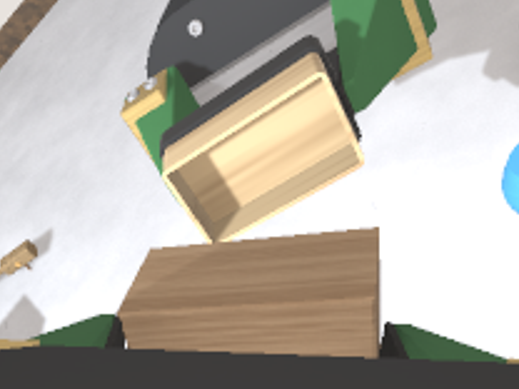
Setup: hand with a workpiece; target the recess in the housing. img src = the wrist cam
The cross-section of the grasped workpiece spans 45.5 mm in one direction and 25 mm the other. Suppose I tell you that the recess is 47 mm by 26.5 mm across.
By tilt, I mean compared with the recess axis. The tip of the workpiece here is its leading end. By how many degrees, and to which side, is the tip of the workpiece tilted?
12° to the right
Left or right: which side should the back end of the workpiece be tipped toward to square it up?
Right
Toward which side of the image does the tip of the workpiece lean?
Right
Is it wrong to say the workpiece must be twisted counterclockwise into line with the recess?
No
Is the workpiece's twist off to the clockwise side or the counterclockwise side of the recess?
clockwise
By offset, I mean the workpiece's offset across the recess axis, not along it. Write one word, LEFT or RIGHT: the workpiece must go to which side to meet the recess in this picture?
RIGHT
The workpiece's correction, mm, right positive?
3 mm
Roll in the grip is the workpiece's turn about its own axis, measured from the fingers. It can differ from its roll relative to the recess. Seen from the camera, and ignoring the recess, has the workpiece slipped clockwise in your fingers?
No
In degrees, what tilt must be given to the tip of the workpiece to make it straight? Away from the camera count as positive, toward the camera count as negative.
-5°
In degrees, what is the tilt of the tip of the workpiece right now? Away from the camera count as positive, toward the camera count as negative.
+5°
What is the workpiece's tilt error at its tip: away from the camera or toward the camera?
The tip is off by 5° away from the camera.
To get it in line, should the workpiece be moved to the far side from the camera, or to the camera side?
To the far side from the camera, 4 mm.
